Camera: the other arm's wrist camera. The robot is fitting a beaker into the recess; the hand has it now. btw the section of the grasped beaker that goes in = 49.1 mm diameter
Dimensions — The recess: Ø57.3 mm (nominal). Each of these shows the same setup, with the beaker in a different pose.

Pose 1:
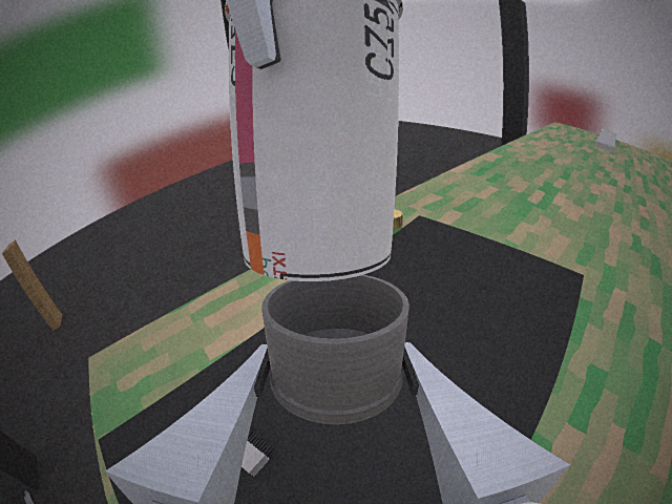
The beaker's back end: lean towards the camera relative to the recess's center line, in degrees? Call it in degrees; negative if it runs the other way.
0
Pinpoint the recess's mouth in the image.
(335,299)

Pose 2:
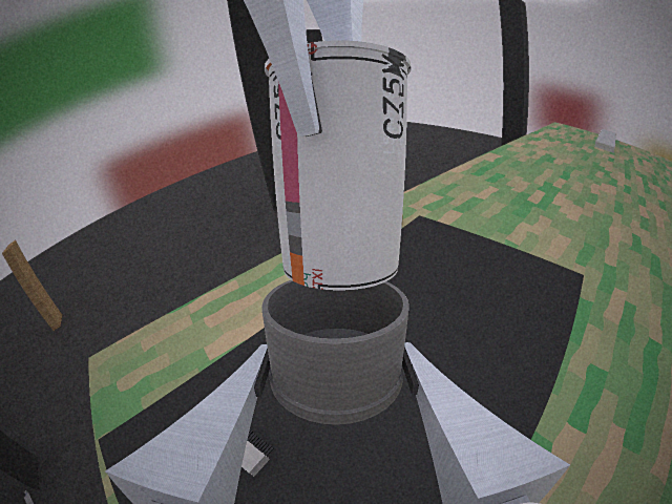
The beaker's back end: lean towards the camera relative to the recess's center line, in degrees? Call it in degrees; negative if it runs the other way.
0
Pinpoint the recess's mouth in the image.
(335,299)

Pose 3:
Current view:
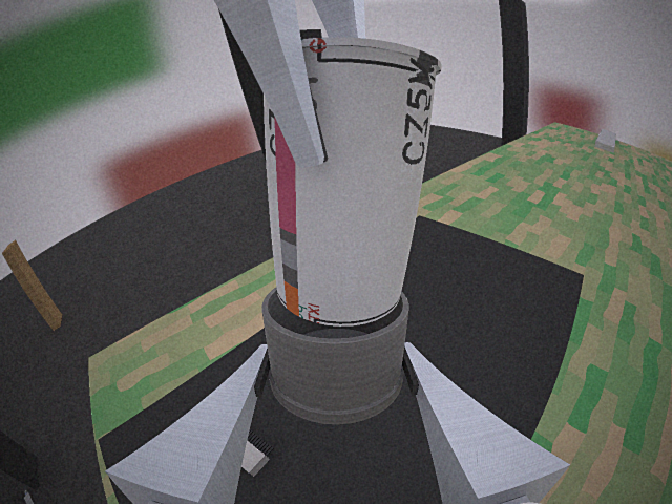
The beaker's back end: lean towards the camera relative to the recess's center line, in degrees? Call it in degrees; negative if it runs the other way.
8
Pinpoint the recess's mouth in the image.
(335,299)

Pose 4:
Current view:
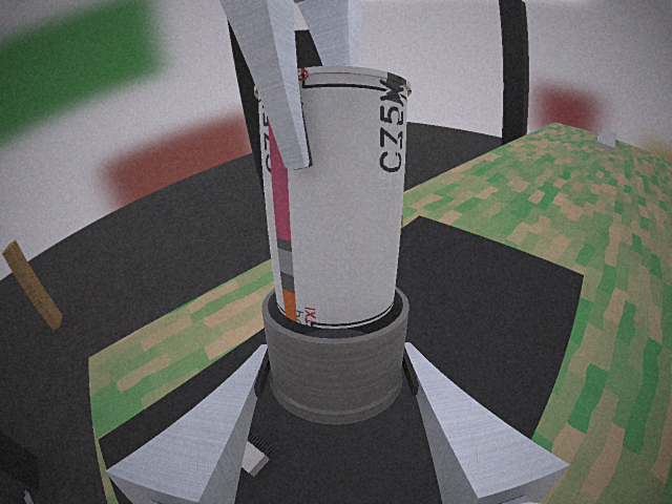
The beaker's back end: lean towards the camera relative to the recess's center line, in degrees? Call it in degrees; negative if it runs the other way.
0
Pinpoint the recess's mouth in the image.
(335,299)

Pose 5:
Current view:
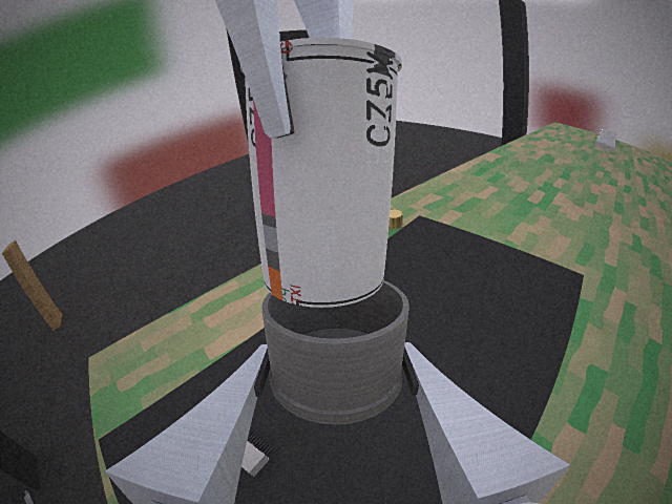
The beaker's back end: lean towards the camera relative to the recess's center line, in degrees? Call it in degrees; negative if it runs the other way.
3
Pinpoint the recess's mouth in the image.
(335,299)

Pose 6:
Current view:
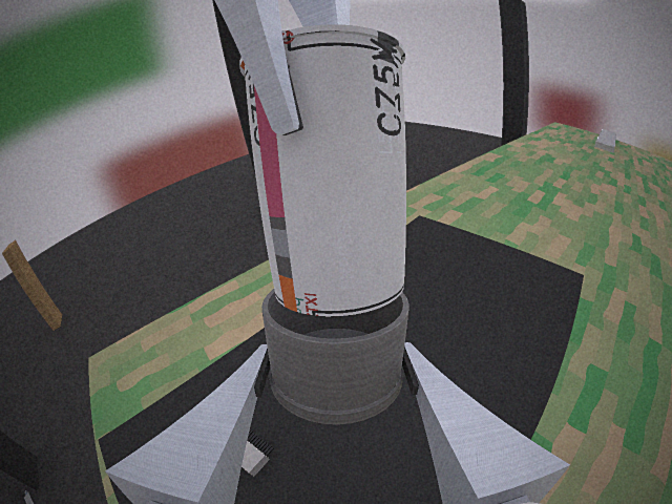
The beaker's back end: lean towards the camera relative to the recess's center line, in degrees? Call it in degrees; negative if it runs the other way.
-2
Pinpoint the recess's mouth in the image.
(335,299)

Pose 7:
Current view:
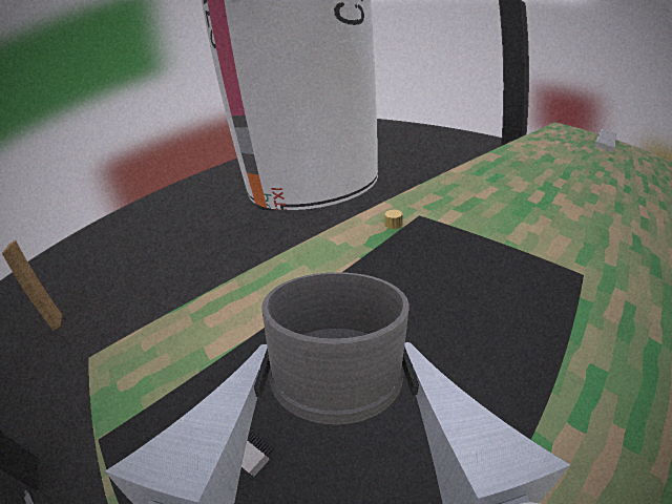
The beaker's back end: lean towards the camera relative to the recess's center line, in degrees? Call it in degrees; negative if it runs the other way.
18
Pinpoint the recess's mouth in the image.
(335,299)
